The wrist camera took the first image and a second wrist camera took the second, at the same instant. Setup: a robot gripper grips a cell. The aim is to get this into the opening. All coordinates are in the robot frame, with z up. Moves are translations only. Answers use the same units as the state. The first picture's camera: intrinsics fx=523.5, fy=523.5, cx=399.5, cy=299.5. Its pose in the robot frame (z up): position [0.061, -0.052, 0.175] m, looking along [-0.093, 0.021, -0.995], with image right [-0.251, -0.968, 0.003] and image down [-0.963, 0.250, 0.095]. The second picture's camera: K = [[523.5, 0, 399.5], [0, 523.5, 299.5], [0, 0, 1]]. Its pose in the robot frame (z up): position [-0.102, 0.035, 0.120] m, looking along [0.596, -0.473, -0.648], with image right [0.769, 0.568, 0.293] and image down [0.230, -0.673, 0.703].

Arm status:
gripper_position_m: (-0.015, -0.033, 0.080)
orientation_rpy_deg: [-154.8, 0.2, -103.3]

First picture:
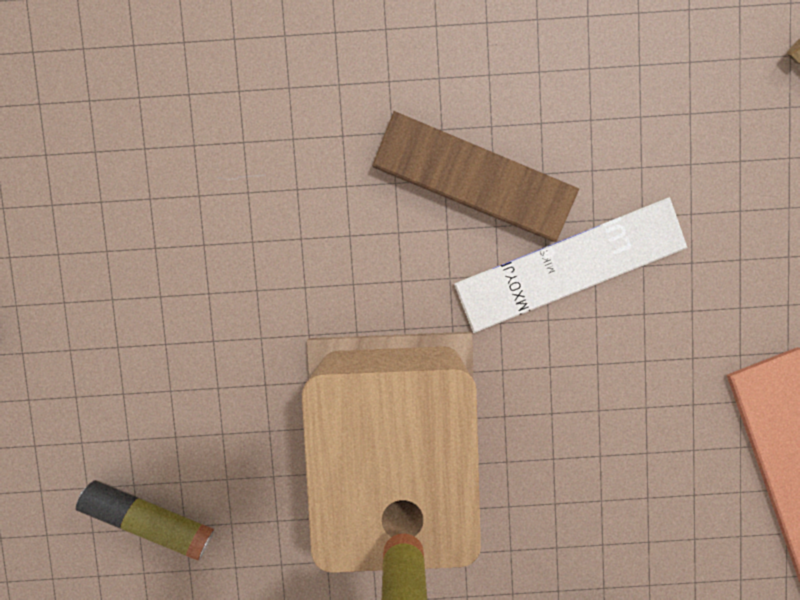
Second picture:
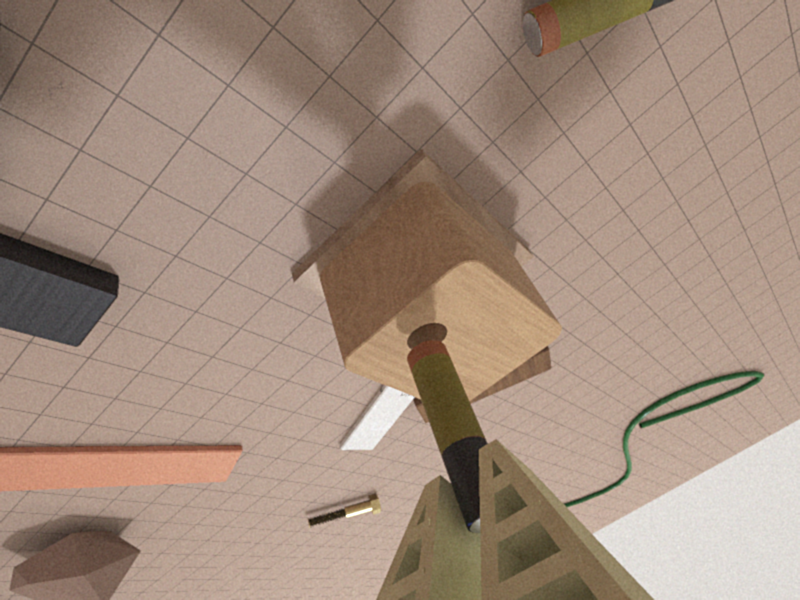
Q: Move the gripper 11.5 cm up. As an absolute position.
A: (-0.015, -0.033, 0.195)
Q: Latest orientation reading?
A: [-154.8, 0.2, -103.3]
